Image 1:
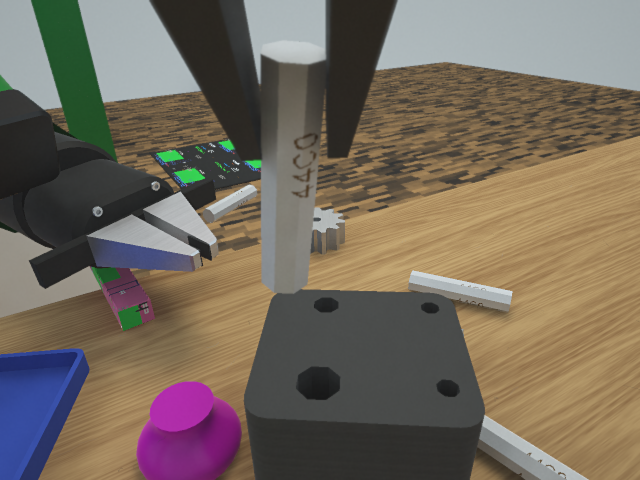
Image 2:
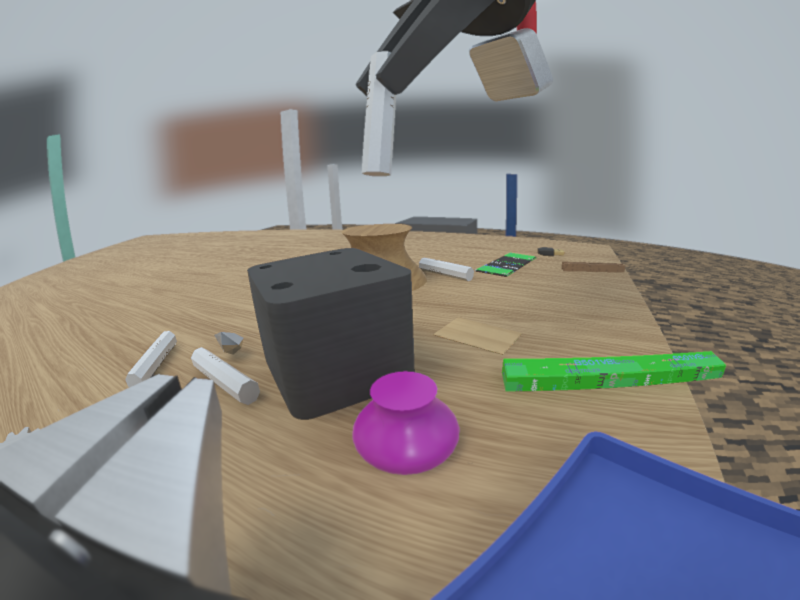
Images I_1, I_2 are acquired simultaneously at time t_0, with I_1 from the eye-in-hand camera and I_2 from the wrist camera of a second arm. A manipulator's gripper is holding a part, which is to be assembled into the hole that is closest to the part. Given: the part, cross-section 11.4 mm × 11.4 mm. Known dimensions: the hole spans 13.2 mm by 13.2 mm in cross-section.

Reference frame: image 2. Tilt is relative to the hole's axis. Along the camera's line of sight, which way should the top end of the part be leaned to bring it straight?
Toward the camera
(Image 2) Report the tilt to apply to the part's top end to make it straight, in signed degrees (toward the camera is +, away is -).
+11°
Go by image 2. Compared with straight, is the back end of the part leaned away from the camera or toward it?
Away from the camera
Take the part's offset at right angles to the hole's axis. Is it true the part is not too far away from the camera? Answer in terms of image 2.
Yes
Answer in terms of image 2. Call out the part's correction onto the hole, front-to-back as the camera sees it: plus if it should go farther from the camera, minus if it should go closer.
+4.6 mm
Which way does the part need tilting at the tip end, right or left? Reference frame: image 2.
Right
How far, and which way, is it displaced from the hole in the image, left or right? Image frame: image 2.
7.0 mm right
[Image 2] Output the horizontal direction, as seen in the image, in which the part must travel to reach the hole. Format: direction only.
left
